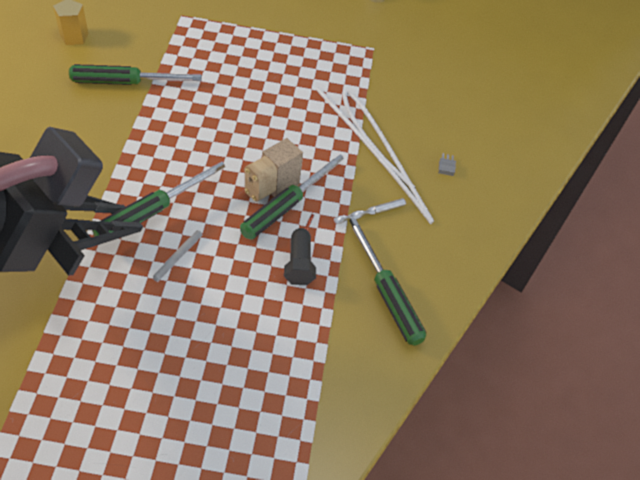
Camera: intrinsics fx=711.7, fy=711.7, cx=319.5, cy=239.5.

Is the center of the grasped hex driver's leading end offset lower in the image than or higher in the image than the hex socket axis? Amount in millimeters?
higher, 25.8 mm
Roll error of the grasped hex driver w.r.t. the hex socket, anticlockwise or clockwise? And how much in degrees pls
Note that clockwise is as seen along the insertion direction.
Hard to tell from this view: somewhere between 27° clockwise and 34° anticlockwise. A closer look or another angle would help.
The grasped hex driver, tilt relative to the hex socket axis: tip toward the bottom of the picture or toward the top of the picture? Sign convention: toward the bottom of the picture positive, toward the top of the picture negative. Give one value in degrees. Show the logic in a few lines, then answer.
Tip at [223, 164]
50 mm back along its center line: [180, 188]
If it were straight, that would be at [180, 188]
The difference has a component of 0.0 px toward the top of the picture
At about 1.09 px/mm, that's 0.0 / 1.09 = 0.0 mm
Its back end leans asin(0.0 / 50) = 0° that way
Final answer: 0
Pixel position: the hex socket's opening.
[250, 180]
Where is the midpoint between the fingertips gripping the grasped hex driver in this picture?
[131, 218]
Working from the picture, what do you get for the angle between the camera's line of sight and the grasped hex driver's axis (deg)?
66°
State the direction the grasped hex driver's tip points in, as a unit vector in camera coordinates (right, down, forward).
[0.74, -0.49, 0.46]
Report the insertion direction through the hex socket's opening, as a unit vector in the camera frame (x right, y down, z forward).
[0.74, -0.49, 0.46]
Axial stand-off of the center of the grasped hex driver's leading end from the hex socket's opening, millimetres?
4.6 mm
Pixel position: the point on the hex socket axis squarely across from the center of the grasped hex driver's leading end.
[247, 182]
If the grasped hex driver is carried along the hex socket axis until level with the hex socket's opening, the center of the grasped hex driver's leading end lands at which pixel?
[227, 162]
